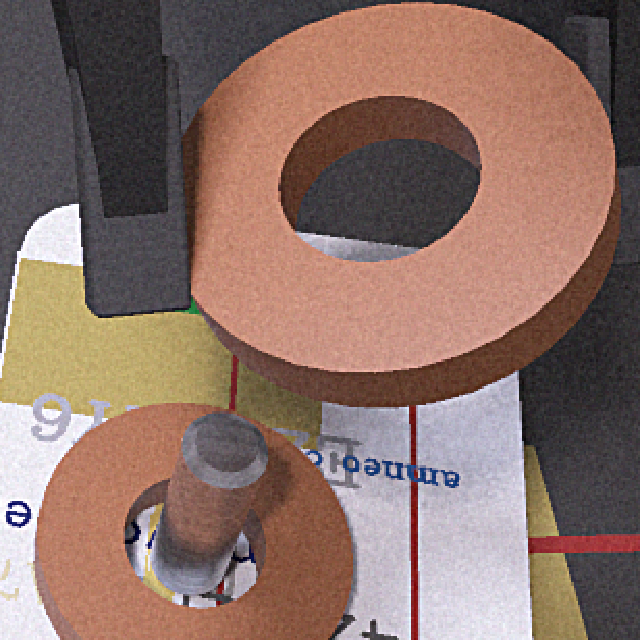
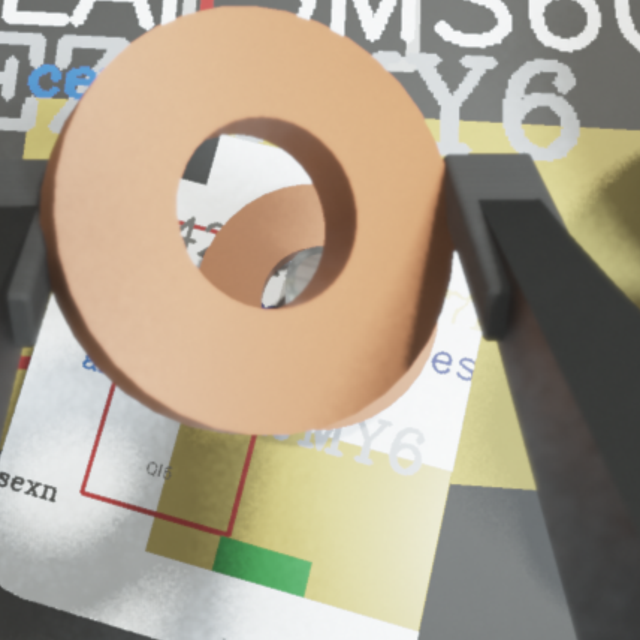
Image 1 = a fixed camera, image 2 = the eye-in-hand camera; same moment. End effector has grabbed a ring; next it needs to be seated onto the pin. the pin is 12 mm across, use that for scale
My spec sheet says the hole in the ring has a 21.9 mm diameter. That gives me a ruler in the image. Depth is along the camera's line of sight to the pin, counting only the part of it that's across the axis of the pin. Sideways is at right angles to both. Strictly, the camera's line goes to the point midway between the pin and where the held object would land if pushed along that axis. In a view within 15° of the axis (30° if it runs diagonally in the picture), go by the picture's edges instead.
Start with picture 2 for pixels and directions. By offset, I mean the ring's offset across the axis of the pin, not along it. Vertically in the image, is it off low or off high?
Low

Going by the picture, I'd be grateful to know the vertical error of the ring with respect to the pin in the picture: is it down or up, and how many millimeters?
Down, 0.8 mm

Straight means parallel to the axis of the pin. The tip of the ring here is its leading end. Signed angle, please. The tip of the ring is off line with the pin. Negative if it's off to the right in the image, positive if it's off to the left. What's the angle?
24°

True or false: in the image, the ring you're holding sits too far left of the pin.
True

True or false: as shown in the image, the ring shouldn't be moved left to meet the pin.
True

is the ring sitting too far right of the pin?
no
